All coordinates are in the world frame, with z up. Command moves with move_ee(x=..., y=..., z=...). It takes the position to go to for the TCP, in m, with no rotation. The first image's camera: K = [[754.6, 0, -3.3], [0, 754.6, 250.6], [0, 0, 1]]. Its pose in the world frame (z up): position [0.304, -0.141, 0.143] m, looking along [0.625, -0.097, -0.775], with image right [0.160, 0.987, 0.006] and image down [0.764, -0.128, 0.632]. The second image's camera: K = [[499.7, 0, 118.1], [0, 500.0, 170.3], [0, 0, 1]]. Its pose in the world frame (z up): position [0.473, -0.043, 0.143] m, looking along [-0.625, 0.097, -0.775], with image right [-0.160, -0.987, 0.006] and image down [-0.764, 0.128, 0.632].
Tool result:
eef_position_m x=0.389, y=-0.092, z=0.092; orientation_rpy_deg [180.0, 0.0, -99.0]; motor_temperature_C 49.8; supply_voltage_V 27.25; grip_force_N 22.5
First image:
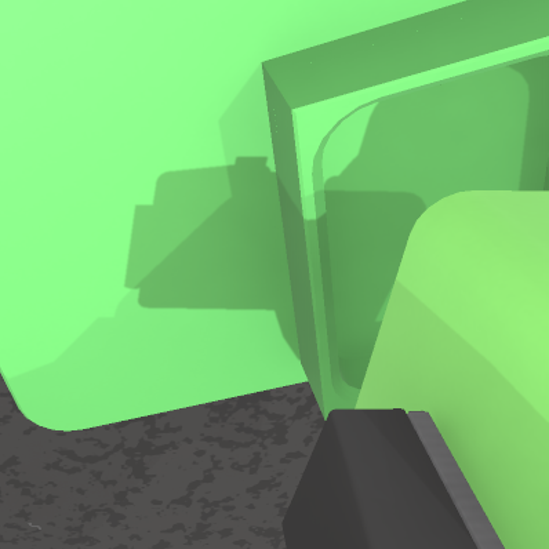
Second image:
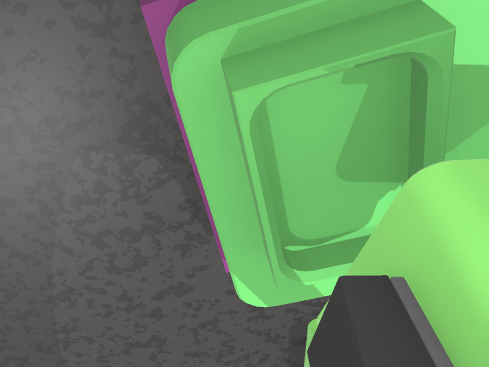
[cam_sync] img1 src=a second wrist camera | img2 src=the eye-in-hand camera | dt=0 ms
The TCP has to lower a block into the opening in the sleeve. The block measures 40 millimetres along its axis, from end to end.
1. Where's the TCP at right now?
x=0.389, y=-0.092, z=0.092
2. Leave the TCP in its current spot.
move_ee(x=0.389, y=-0.092, z=0.092)
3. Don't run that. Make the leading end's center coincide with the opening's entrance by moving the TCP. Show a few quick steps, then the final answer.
Now at x=0.389, y=-0.092, z=0.092
Move by x=-0.001, y=0.007, z=-0.023
x: 0.389 - 0.001 = 0.388
y: -0.092 + 0.007 = -0.085
z: 0.092 - 0.023 = 0.069
Answer: move_ee(x=0.388, y=-0.085, z=0.069)
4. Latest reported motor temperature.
49.8 C
